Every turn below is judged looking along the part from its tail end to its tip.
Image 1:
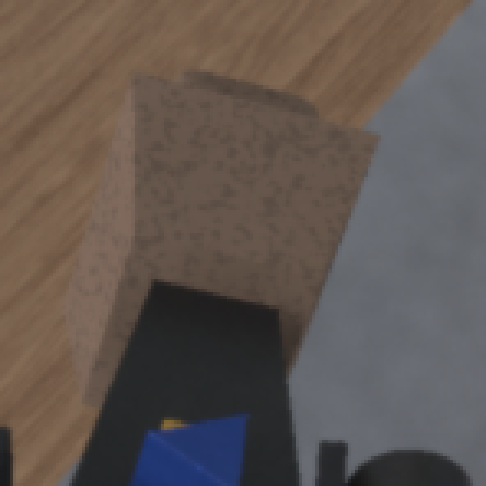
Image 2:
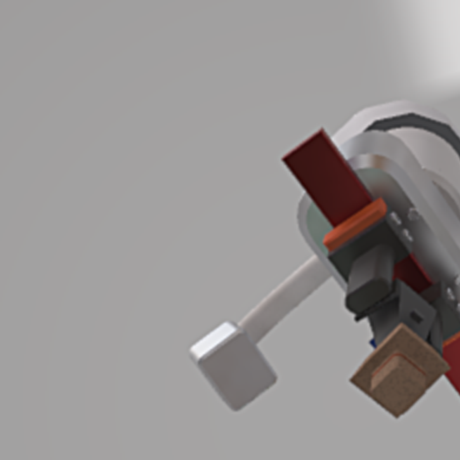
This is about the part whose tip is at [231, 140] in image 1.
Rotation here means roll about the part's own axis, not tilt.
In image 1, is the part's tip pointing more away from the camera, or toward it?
Away

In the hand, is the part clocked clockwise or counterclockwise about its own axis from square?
Clockwise

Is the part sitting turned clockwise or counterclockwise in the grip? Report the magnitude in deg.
Clockwise, 13°
